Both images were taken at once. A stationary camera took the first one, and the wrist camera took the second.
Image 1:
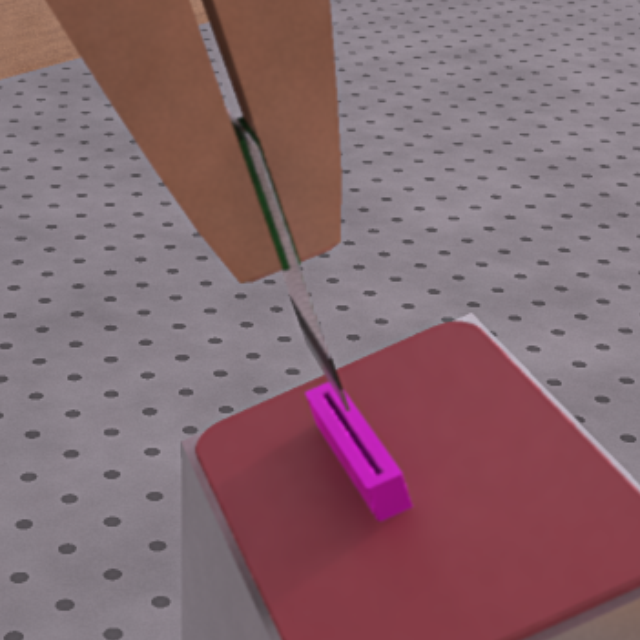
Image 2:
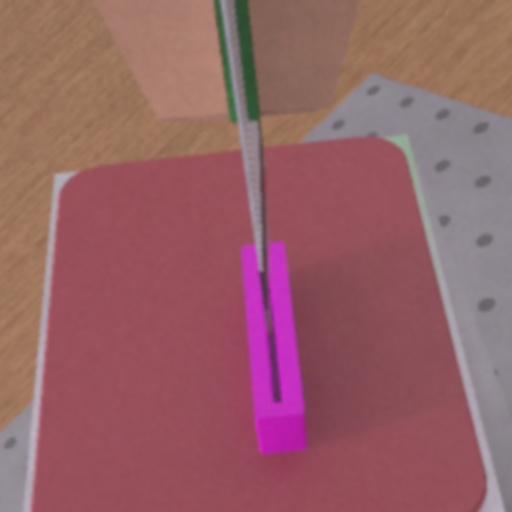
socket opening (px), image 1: (350, 430)

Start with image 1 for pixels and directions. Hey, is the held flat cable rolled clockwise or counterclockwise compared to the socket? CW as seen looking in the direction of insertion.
clockwise

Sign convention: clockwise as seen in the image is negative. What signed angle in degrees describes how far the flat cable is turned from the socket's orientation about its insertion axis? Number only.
-3.0
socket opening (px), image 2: (270, 323)
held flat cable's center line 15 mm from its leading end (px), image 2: (253, 146)
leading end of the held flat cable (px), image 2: (267, 248)
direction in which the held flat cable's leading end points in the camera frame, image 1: [0.34, 0.83, 0.44]
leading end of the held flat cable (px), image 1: (327, 375)
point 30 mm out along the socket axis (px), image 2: (245, 118)

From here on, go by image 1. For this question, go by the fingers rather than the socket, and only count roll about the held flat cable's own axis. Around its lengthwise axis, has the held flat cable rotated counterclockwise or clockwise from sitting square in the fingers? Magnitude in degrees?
0.0°
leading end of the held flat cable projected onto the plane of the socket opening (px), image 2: (275, 322)
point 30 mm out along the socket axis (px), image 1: (300, 286)
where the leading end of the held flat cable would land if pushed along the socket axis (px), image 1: (347, 432)
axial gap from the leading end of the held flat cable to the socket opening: 12.4 mm
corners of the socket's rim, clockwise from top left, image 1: (322, 393), (327, 391), (382, 471), (376, 474)

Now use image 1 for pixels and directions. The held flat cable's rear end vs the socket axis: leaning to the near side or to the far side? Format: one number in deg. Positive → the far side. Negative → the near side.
4.7
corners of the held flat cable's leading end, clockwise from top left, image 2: (262, 176), (266, 176), (272, 329), (267, 329)
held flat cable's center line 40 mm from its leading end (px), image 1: (251, 158)
